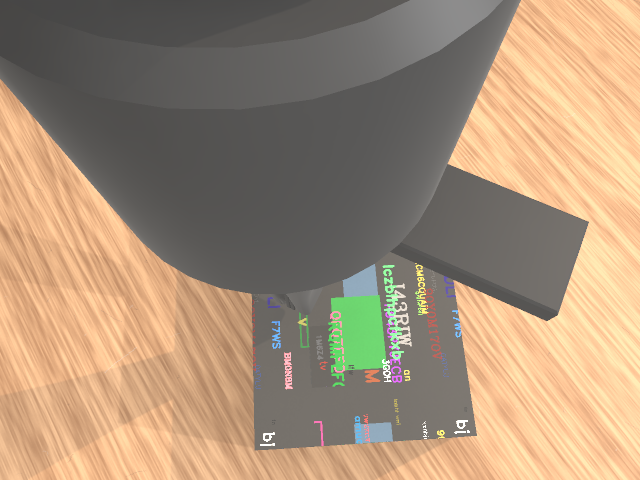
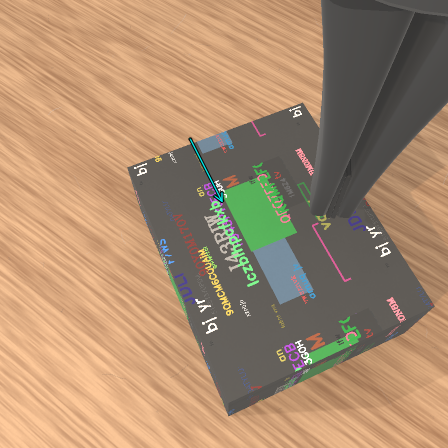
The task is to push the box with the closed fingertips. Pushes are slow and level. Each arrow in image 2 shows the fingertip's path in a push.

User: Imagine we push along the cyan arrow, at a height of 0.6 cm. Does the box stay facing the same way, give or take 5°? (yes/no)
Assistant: yes

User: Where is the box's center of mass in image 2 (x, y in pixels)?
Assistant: [267, 251]
